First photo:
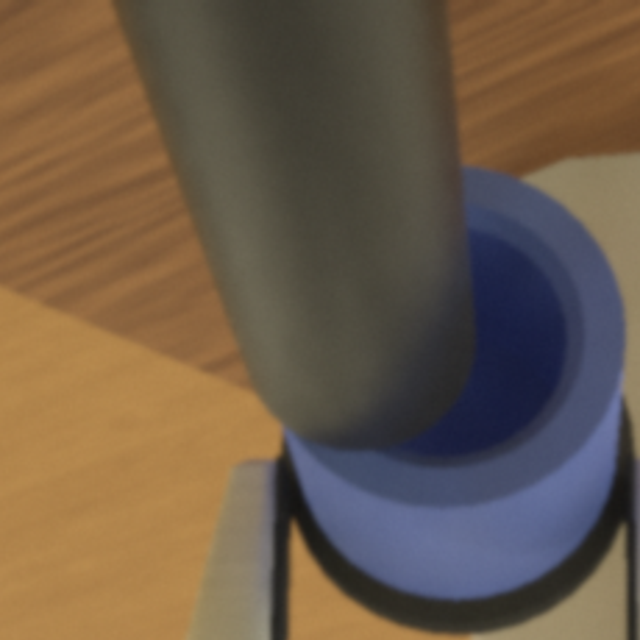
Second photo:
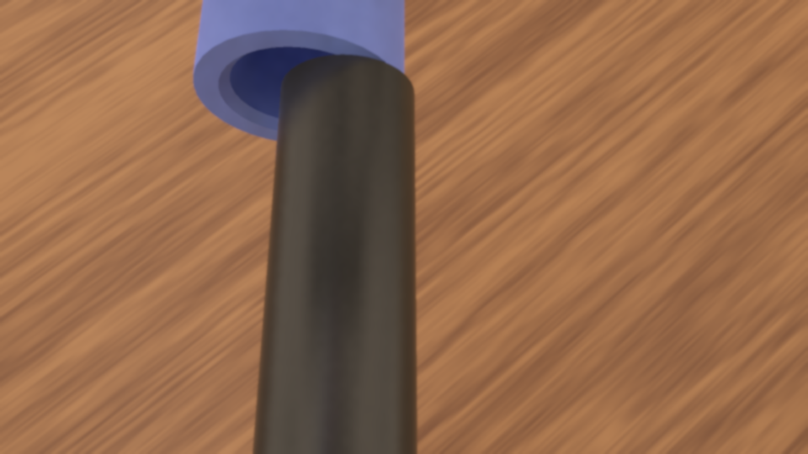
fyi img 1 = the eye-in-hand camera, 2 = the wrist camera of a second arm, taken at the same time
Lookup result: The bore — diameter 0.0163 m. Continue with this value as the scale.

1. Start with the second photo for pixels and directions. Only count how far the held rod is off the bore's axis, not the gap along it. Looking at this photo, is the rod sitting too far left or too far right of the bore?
It's sitting too far right.
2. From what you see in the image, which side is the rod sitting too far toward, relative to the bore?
The right
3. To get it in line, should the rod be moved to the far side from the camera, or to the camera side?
To the far side from the camera, 1.3 mm.
